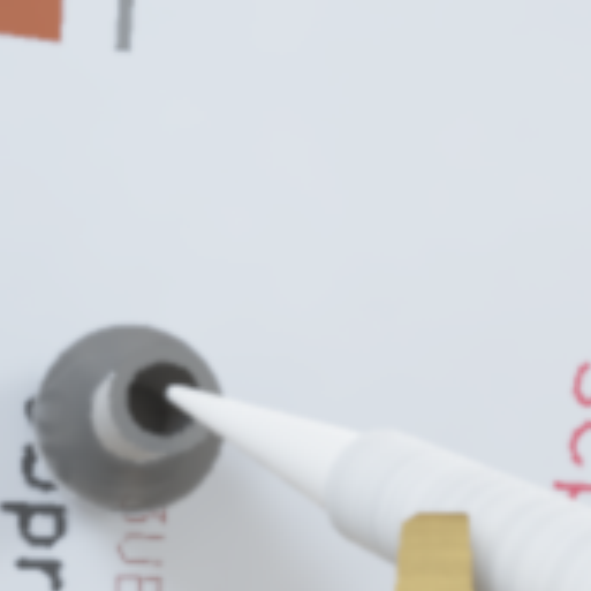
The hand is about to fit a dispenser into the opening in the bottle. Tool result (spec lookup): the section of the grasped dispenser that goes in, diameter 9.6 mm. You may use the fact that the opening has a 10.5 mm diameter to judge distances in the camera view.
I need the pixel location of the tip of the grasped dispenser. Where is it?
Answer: (175, 393)
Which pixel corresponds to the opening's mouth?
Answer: (164, 399)
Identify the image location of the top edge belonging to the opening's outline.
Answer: (164, 361)
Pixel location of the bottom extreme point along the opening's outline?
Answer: (164, 436)
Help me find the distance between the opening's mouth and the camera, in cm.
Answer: 20.9 cm
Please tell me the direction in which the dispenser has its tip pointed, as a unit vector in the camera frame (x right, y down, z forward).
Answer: [-0.49, -0.24, 0.84]
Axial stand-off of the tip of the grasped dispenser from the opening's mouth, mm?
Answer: Hard to tell when looking along the axis: probably 10 to 32 mm. A look from the side would settle it.
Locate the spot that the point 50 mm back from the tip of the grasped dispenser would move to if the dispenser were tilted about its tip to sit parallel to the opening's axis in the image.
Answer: (222, 364)
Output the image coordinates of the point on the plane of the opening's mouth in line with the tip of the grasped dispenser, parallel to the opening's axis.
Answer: (166, 398)
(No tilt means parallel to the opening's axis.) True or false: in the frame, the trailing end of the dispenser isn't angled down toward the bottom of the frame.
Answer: False
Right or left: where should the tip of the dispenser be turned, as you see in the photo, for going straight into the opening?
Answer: right
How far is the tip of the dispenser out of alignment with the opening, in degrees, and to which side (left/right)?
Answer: 16.5 degrees, left
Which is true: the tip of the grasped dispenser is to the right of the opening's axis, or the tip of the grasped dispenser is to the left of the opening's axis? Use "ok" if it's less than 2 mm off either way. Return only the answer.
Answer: ok
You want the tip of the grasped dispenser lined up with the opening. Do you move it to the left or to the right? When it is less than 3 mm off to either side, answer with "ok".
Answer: ok
